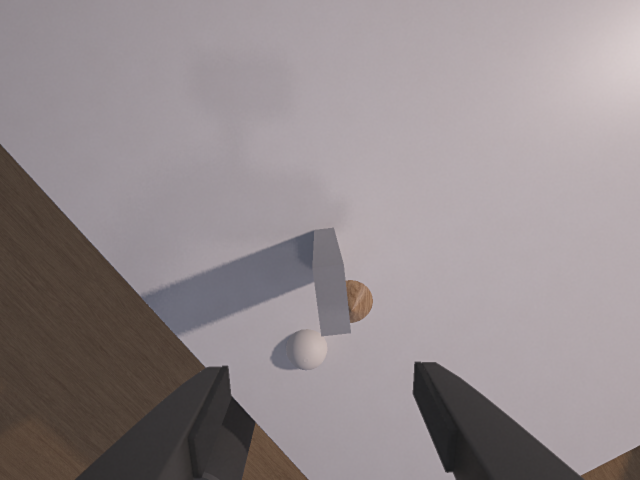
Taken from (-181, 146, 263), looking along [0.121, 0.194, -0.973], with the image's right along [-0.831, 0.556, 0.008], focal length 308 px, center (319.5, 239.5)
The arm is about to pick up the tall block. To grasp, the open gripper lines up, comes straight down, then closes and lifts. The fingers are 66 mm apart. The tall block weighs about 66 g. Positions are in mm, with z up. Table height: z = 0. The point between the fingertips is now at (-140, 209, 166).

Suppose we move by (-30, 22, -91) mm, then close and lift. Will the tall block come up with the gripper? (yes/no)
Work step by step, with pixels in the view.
Open fingertips: (326, 289) and (427, 287)
Their height above the table: 75 mm
Way in: a finger hits the tall block at (326, 299).
Answer: no

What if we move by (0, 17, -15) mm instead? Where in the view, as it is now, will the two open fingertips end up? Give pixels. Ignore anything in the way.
(265, 387) and (422, 383)
